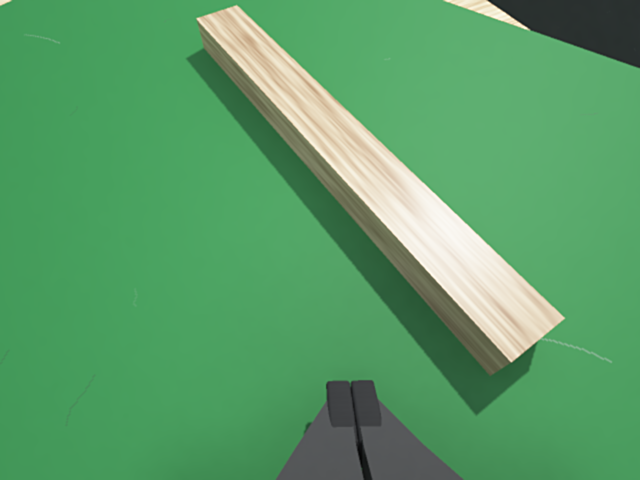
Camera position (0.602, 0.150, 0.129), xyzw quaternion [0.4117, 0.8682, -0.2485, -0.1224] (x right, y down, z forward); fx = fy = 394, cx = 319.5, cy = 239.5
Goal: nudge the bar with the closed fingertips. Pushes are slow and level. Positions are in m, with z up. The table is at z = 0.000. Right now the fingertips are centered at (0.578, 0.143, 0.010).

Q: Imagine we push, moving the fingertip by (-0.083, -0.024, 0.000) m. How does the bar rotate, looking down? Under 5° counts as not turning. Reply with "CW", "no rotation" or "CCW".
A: CCW

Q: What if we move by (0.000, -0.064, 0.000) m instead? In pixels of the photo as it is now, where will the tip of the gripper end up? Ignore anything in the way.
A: (199, 267)

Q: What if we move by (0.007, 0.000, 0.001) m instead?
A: (335, 410)
